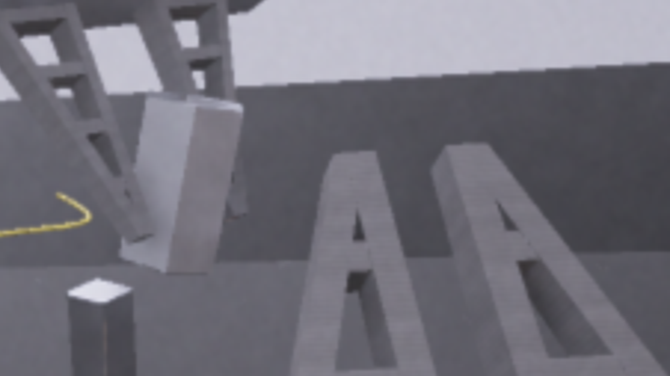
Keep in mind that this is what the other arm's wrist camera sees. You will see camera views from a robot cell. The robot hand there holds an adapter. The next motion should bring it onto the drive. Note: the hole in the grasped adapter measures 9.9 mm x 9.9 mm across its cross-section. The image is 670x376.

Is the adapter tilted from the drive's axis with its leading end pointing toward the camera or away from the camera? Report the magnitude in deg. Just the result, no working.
toward, 4°

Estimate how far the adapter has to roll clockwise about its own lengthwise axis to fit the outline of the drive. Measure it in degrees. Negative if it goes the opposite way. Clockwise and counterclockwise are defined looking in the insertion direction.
7

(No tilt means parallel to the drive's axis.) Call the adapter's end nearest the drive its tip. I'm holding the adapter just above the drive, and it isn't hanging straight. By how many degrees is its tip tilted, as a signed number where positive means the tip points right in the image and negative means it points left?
-12°

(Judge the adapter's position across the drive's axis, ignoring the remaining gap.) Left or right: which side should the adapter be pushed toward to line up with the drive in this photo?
left

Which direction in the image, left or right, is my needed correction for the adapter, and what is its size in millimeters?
Left, 13.3 mm

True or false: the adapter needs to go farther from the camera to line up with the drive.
False

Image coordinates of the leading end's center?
(165, 259)

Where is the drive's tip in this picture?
(99, 290)

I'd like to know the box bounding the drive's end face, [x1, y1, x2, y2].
[65, 279, 133, 303]

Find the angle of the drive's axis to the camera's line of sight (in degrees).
70°

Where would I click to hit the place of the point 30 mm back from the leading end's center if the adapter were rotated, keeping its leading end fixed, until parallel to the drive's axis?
(159, 115)

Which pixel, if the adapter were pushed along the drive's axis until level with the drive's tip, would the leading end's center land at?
(165, 270)

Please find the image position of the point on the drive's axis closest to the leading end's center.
(98, 279)
